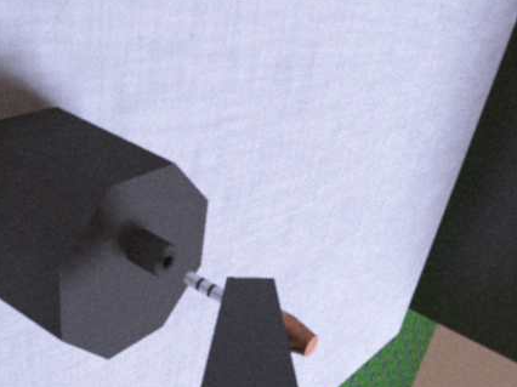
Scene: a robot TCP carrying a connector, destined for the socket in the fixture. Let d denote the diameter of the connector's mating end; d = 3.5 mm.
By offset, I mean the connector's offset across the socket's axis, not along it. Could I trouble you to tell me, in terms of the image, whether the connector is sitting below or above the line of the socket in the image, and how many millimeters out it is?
Below, 0.8 mm

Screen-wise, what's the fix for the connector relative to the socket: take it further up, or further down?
Take it further up on the screen.

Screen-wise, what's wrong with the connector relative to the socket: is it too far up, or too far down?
It's too far down on the screen.

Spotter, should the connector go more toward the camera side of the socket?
Yes

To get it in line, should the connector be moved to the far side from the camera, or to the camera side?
To the camera side, 1.0 mm.

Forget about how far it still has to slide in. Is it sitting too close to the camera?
No
